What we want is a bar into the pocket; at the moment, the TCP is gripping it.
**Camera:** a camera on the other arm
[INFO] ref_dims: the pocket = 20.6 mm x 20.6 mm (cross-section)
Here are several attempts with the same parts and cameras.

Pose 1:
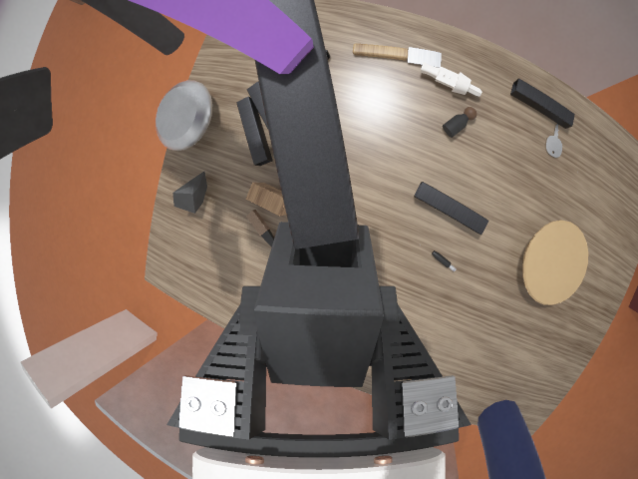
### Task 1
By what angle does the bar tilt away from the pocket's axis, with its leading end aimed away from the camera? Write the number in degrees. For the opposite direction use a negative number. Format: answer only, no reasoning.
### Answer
-15
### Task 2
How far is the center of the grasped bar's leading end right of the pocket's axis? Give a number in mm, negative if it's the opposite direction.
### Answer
0.2
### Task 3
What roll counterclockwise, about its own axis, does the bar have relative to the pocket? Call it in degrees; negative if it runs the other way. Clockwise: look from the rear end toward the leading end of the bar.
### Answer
1
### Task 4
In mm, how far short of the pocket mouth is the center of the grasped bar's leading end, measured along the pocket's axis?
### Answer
4.6 mm

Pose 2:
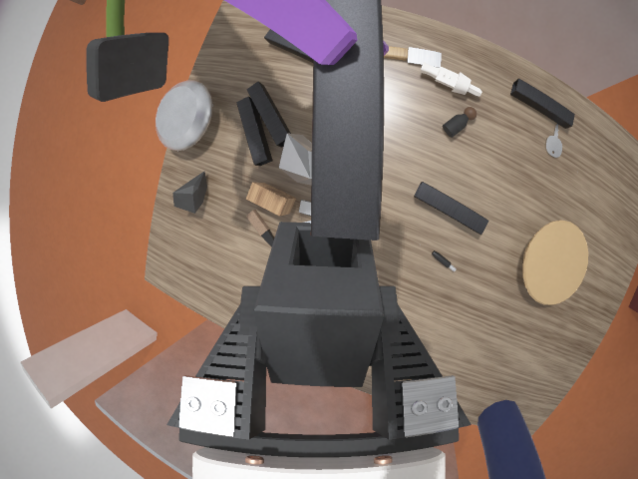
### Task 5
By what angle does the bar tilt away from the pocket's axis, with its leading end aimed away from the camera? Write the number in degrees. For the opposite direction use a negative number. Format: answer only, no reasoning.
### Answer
-20
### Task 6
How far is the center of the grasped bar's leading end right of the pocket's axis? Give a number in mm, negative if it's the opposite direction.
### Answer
6.7
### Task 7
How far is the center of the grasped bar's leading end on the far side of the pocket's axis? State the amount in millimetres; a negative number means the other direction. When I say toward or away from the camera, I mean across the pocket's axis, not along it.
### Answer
-1.7
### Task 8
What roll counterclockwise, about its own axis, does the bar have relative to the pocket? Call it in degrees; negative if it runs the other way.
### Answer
-10
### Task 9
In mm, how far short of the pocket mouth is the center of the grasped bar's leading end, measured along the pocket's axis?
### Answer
7.3 mm

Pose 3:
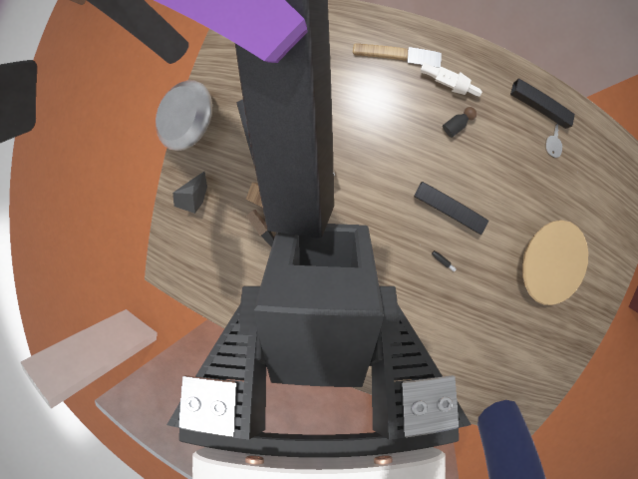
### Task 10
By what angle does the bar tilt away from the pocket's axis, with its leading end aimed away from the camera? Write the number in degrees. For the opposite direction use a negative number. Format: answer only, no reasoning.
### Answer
8
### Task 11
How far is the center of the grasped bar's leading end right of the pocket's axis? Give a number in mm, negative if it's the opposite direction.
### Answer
-8.5
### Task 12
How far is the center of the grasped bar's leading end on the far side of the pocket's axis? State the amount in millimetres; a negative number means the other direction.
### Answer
11.1
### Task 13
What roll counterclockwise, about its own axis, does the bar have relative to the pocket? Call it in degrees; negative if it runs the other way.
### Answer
-13
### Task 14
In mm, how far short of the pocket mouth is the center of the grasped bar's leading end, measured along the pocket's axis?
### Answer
4.5 mm

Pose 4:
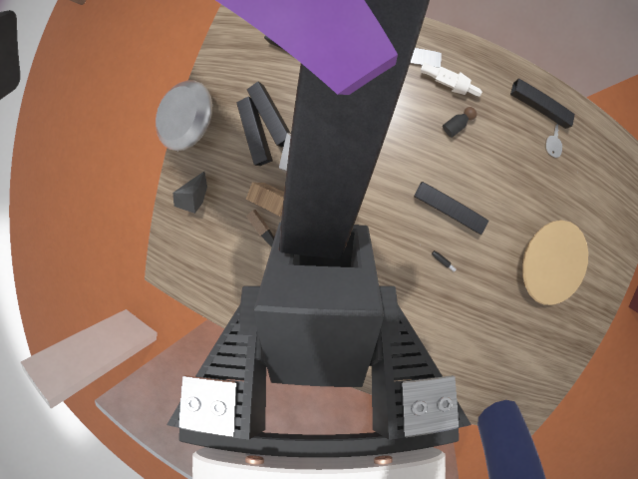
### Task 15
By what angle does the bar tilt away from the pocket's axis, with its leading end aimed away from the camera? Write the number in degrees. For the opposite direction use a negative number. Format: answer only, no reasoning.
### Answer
15
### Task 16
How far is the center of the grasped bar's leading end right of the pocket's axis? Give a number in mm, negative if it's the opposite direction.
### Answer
-4.9
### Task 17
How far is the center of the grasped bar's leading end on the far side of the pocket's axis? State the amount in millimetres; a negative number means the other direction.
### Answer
0.7
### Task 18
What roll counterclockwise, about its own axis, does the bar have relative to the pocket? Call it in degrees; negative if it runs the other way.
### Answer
3
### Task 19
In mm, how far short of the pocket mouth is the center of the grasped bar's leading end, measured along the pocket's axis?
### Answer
4.7 mm

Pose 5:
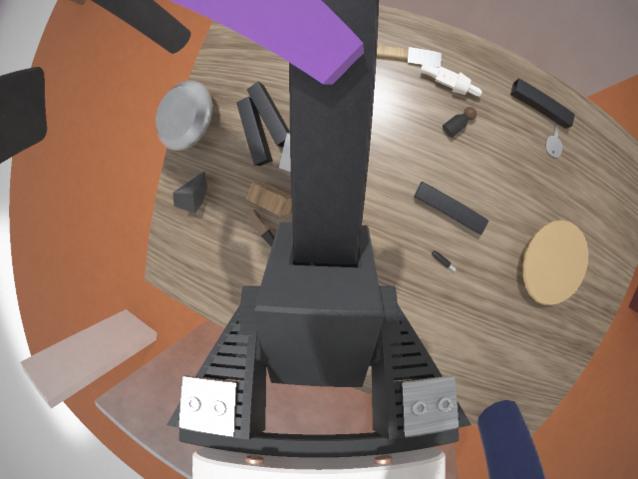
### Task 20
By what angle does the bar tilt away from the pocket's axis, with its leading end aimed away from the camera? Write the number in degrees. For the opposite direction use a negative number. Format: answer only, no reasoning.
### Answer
0
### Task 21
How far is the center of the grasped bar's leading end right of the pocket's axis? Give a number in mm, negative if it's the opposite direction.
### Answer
0.0
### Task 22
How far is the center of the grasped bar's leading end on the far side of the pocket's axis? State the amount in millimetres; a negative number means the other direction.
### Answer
0.0
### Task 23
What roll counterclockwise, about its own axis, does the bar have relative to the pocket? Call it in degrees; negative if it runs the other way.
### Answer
0
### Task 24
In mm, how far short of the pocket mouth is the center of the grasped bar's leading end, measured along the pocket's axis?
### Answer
0.2 mm
